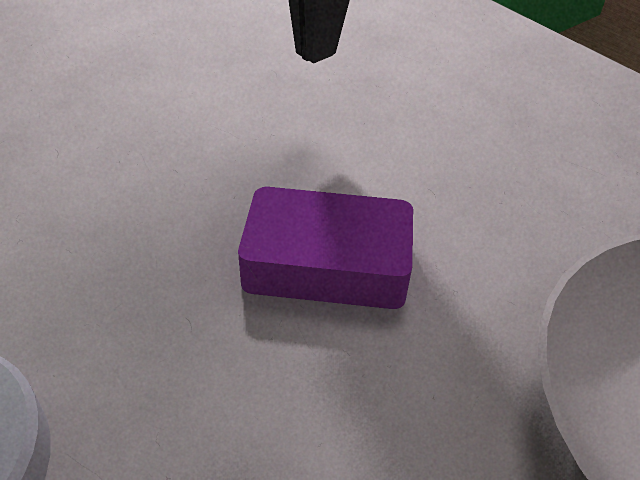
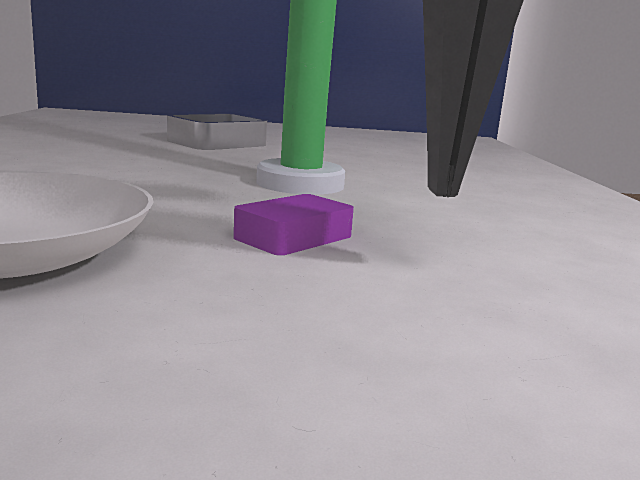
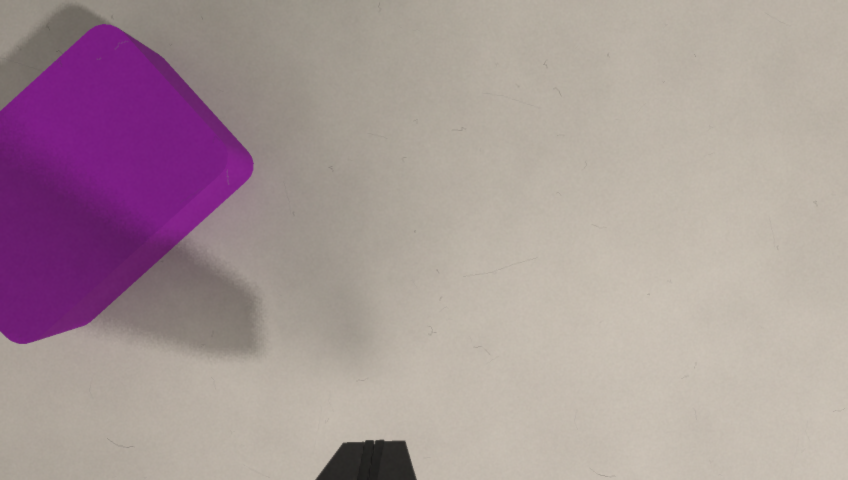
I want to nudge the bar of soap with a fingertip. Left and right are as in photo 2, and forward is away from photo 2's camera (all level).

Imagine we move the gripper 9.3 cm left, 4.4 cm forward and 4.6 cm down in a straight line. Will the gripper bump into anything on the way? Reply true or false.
true
